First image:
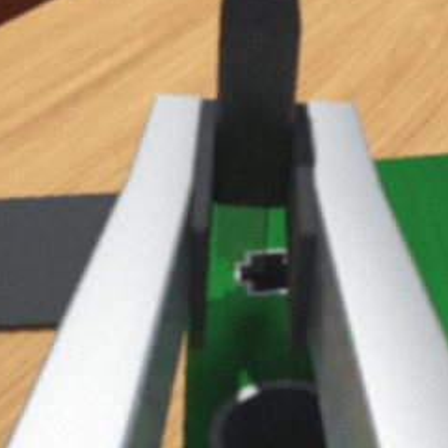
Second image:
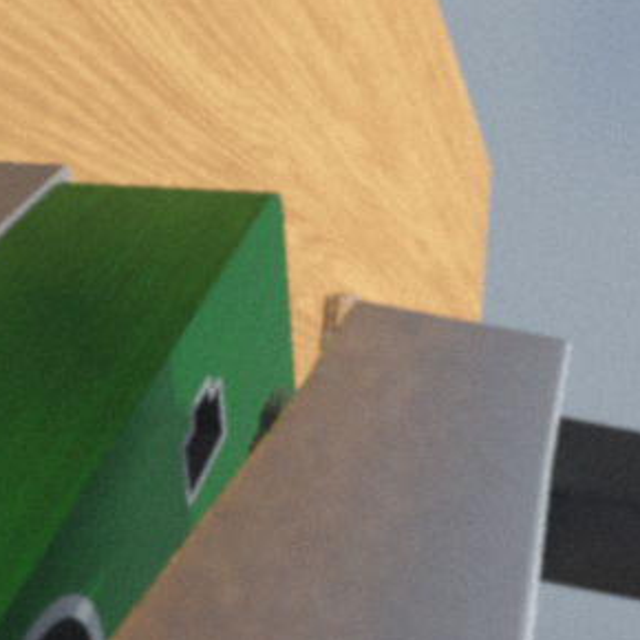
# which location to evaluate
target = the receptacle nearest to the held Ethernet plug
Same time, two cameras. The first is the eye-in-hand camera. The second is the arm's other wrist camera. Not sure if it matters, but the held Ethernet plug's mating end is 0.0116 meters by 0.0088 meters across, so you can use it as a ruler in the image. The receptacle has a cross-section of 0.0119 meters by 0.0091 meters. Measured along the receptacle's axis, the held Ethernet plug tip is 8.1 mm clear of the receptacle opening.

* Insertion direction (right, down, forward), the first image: [0.10, 0.89, 0.45]
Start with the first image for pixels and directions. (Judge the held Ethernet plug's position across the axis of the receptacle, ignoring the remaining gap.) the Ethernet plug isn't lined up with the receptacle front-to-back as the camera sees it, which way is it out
forward, toward the camera
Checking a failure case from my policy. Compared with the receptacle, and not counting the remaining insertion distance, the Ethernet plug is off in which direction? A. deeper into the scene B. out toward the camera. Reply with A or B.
B
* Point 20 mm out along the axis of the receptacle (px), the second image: [380, 449]
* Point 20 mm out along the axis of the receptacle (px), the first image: [260, 183]
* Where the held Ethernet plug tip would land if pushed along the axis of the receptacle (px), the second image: [189, 436]
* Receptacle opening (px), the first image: [268, 271]
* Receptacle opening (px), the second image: [204, 439]
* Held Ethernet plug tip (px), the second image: [263, 440]
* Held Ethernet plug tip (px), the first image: [246, 252]
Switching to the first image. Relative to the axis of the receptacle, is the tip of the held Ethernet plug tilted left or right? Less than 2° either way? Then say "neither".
Left
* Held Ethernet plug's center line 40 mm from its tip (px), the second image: [625, 510]
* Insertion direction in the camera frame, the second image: [-1.00, -0.05, 0.01]
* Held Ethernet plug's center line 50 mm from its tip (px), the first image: [260, 5]
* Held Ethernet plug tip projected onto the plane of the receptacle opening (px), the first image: [250, 287]
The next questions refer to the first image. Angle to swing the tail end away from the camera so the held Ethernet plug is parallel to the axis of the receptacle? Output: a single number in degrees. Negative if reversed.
3
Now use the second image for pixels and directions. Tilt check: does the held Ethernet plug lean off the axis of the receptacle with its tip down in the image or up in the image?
Up
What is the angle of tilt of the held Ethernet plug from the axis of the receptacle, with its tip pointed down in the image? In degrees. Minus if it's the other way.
-8
